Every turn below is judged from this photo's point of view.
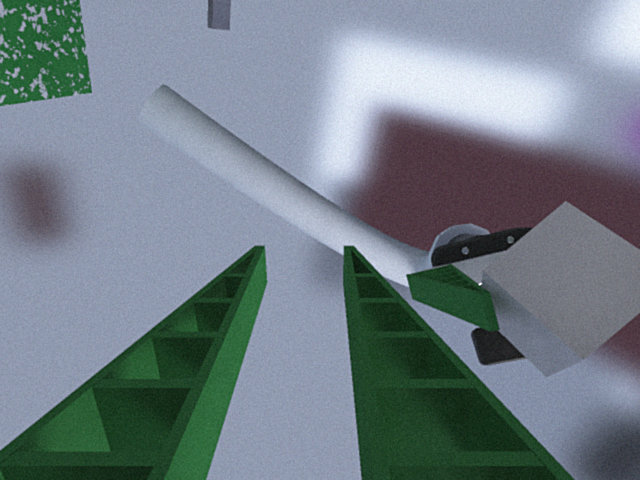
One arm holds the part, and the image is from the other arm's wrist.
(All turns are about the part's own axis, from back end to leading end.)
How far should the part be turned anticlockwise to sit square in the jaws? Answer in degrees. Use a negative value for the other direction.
-27
